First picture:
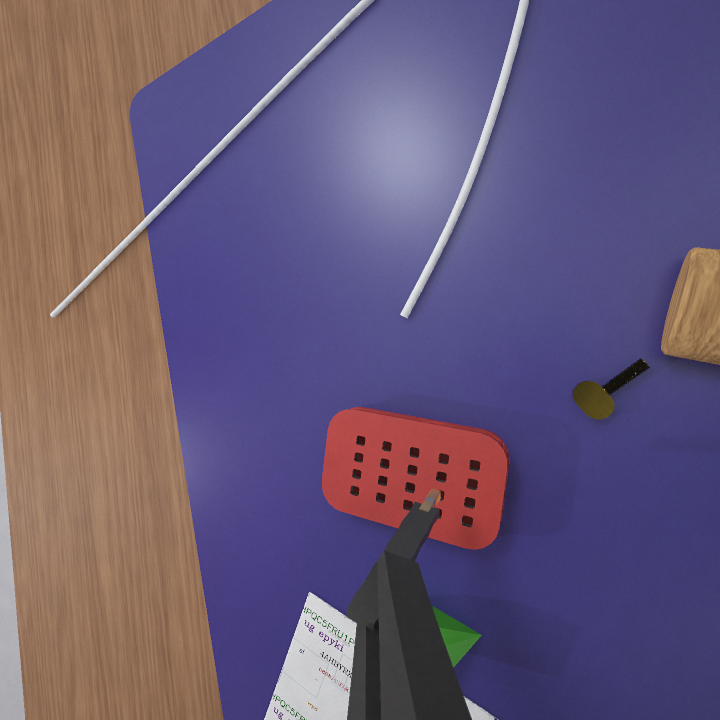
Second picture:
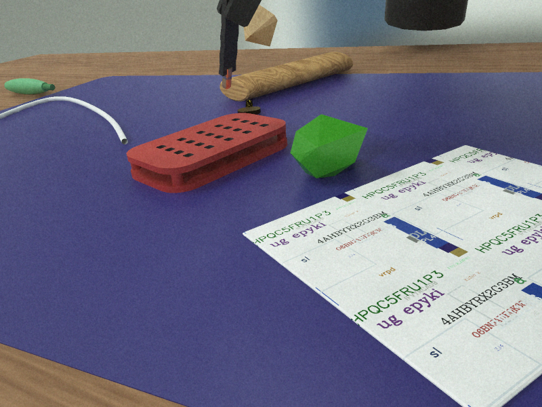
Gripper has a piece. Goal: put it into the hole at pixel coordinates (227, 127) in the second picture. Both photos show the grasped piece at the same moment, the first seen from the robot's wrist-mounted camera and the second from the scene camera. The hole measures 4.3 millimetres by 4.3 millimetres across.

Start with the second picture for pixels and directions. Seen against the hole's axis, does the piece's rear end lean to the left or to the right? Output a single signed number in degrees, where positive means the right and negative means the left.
10
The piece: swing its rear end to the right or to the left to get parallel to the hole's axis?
Left
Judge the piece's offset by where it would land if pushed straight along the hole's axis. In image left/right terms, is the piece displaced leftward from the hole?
No
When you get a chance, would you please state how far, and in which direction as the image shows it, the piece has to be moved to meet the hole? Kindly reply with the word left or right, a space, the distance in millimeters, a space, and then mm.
left 2 mm
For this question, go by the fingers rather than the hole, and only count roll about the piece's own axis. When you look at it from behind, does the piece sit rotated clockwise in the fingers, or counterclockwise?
counterclockwise
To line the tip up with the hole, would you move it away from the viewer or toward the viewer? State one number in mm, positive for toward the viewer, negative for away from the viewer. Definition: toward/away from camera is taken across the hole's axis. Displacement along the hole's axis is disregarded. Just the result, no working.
2
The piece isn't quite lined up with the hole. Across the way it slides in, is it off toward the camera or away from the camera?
away
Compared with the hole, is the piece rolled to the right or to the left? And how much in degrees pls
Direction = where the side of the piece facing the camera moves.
Can't tell exactly from this view: somewhere between 12 deg left and 16 deg right. I'd look again from closer, or from another side.
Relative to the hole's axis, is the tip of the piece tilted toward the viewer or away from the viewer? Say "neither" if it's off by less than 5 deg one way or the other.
Away
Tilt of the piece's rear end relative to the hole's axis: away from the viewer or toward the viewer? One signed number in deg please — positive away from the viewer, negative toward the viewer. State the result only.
-23
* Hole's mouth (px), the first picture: [441, 477]
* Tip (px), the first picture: [436, 492]
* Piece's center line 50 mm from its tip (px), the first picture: [370, 603]
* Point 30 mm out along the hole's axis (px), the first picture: [422, 497]
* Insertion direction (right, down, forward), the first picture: [0.40, 0.02, 0.92]
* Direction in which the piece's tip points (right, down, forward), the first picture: [0.51, -0.37, 0.78]
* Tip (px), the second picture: [226, 87]
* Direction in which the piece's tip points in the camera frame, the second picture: [-0.12, 0.67, 0.73]
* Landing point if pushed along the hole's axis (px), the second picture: [231, 126]
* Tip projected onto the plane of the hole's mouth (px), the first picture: [448, 478]
